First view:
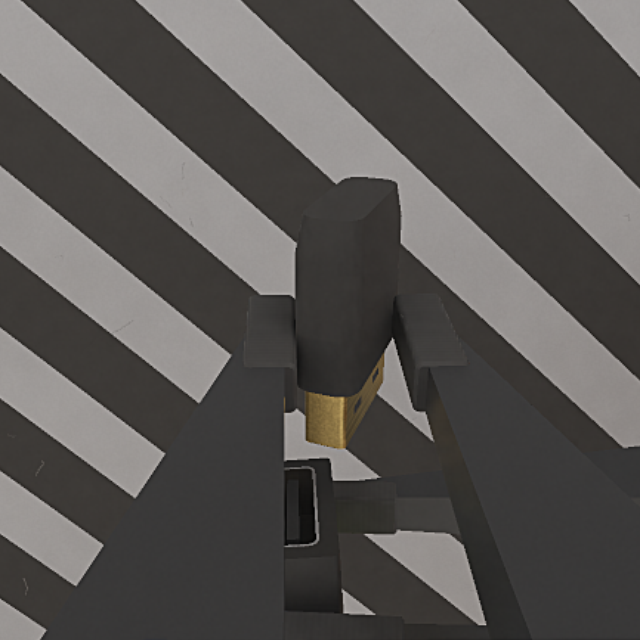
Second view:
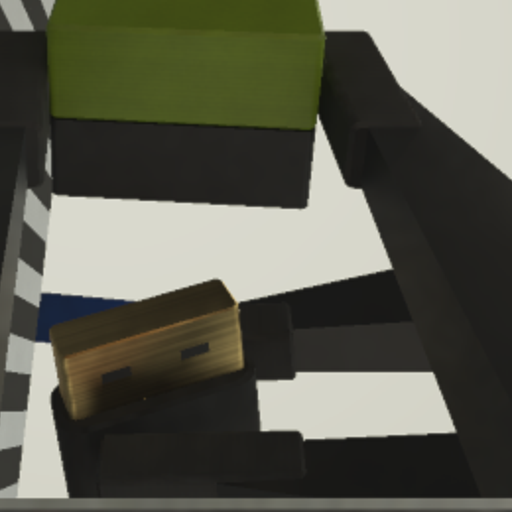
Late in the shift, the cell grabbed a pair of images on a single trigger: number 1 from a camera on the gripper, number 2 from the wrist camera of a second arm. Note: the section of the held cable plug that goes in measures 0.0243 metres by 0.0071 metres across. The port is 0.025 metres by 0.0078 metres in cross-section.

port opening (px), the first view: (292, 503)
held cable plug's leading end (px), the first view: (346, 409)
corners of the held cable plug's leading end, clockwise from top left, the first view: (348, 373), (384, 380), (344, 451), (303, 442)
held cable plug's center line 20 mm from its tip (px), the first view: (349, 307)
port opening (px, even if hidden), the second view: (180, 168)
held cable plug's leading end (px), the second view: (143, 315)
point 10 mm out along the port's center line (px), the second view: (178, 229)
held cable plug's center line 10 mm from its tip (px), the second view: (151, 376)
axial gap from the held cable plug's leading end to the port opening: 15.9 mm
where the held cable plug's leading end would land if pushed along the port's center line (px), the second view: (144, 216)
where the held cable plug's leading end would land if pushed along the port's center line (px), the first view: (351, 488)
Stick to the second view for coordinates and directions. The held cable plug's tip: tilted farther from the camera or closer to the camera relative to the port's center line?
farther
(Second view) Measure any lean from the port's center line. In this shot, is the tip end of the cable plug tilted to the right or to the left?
It's tilted to the left.
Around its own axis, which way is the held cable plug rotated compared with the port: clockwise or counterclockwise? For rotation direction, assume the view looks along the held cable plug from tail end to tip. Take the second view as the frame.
clockwise
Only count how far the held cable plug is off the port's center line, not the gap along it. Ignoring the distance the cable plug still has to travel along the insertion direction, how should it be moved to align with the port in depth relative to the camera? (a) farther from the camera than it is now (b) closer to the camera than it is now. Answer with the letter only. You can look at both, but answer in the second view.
a
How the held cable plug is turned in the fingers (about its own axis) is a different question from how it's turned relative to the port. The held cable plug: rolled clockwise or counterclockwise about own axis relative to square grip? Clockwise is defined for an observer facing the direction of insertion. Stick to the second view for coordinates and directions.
clockwise
